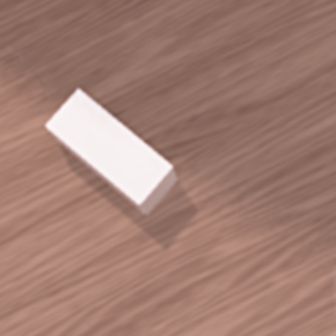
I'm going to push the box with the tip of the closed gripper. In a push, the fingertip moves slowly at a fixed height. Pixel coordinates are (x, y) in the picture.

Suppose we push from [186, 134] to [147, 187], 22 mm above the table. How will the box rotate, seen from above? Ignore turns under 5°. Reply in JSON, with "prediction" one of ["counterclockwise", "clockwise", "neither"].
{"prediction": "clockwise"}
